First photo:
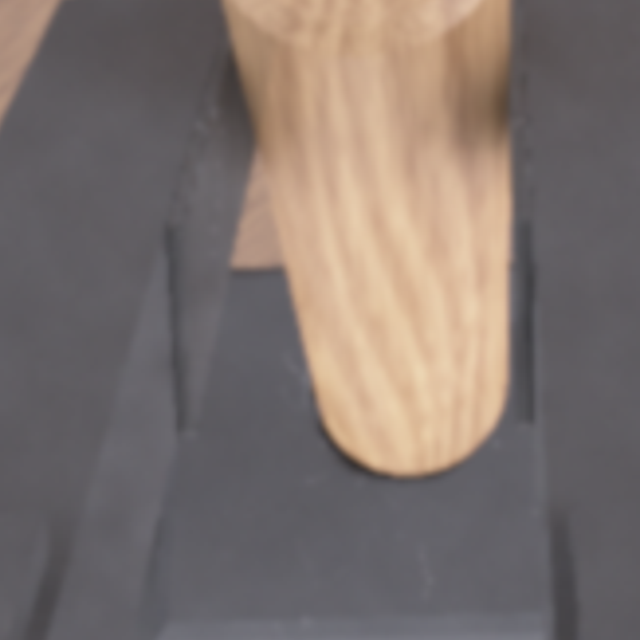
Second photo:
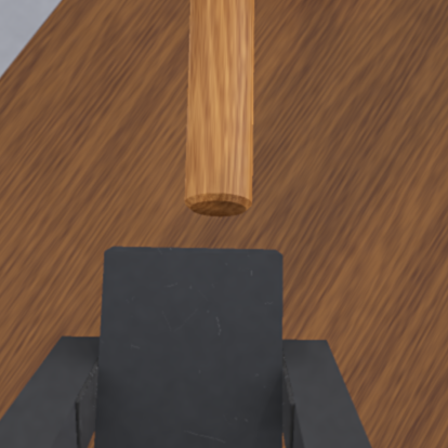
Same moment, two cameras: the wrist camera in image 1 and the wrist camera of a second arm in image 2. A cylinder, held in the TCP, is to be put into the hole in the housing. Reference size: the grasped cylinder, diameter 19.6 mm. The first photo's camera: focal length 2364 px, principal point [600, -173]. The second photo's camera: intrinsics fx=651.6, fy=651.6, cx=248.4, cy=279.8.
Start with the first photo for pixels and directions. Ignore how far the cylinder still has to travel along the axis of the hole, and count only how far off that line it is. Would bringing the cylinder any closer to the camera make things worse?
Yes

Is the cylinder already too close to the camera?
Yes
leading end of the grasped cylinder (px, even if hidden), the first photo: [412, 383]
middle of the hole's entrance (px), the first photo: [402, 385]
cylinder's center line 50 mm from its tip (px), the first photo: [393, 217]
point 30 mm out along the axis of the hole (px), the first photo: [392, 300]
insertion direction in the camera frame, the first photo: [-0.04, 0.49, 0.87]
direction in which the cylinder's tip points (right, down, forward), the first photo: [-0.04, 0.49, 0.87]
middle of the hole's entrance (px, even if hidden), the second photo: [211, 267]
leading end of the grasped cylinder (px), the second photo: [218, 208]
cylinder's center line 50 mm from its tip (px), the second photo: [221, 50]
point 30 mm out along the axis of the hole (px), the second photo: [213, 169]
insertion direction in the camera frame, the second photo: [-0.01, 0.98, -0.18]
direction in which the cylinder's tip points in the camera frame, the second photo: [-0.01, 0.98, -0.18]
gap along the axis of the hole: 16 mm
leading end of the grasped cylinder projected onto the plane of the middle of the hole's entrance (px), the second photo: [217, 264]
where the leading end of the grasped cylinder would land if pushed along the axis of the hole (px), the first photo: [417, 425]
